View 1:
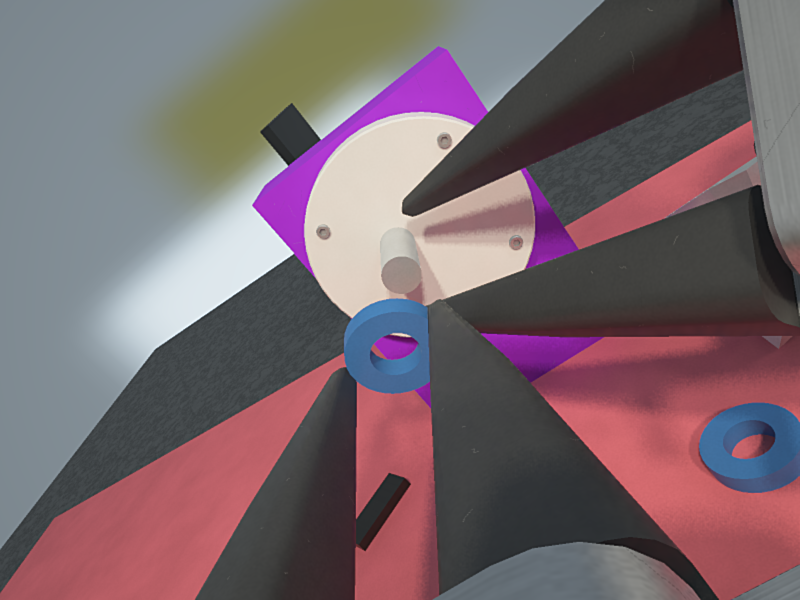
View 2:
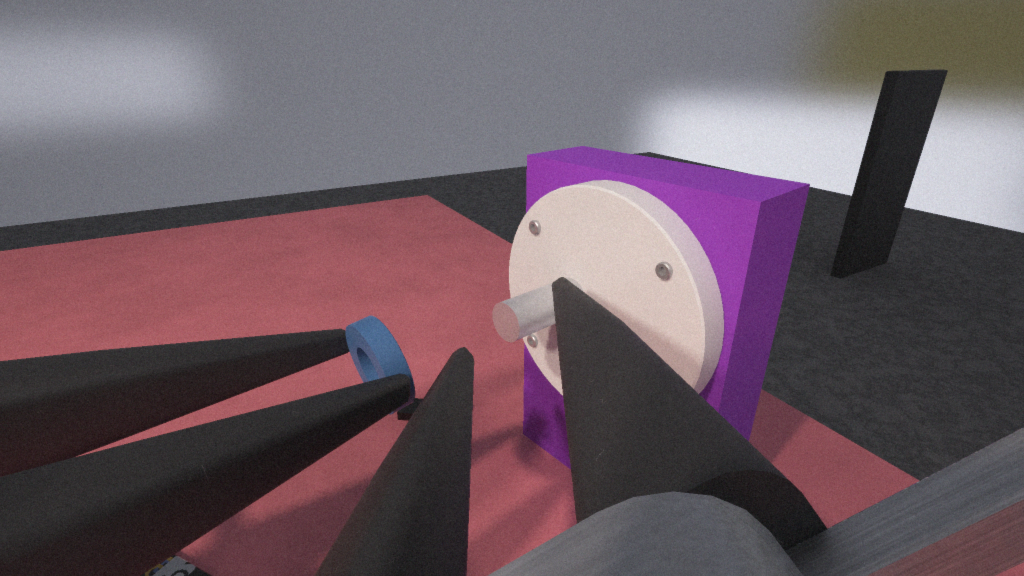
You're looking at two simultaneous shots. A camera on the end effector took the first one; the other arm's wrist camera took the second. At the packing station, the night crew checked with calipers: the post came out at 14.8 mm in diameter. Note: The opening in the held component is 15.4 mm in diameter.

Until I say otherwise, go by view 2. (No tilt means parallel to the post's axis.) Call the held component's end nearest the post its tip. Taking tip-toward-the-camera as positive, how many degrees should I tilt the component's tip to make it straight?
-7 degrees
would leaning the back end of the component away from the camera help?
no
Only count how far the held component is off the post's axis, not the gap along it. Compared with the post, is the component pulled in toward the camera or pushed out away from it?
Pushed out
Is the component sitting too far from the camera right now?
Yes
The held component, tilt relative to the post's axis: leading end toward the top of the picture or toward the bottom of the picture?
Up
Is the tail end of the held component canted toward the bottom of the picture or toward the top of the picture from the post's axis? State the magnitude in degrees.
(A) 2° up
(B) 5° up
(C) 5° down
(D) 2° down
C
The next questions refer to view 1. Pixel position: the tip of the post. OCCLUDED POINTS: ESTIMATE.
(401,275)
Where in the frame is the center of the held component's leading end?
(393,339)
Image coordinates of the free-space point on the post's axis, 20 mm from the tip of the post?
(404,298)
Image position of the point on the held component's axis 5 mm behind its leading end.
(395,349)
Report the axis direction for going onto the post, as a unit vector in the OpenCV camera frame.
[-0.03, -0.42, 0.91]
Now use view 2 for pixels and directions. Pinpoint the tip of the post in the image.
(505,322)
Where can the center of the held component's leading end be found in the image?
(390,359)
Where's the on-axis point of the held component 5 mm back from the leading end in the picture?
(375,366)
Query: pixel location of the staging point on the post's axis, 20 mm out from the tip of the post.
(459,341)
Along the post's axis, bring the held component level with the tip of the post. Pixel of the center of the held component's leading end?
(495,317)
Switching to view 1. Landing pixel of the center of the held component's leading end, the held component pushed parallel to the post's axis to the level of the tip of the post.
(389,284)
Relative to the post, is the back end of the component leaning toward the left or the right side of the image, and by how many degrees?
Toward the right side, 2 degrees
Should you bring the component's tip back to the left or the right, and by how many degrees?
The right, 2°
